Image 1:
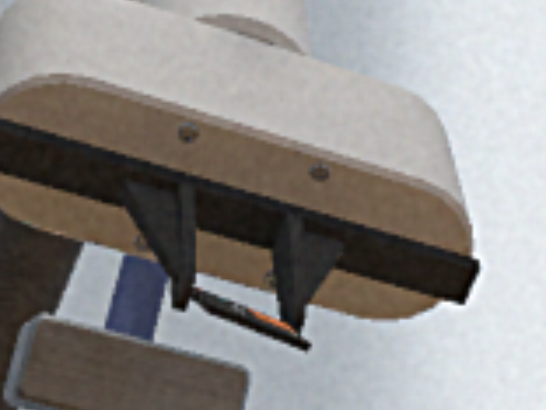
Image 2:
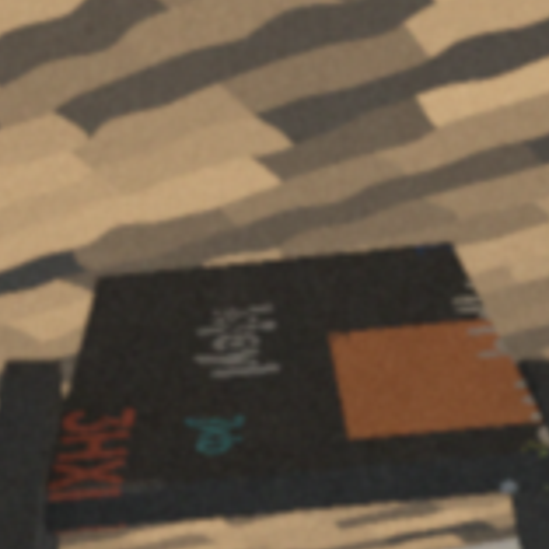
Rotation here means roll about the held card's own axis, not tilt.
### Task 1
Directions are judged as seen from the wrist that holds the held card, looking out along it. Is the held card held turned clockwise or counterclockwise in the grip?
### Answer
Counterclockwise

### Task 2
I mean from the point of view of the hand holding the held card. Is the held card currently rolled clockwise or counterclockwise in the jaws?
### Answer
Counterclockwise
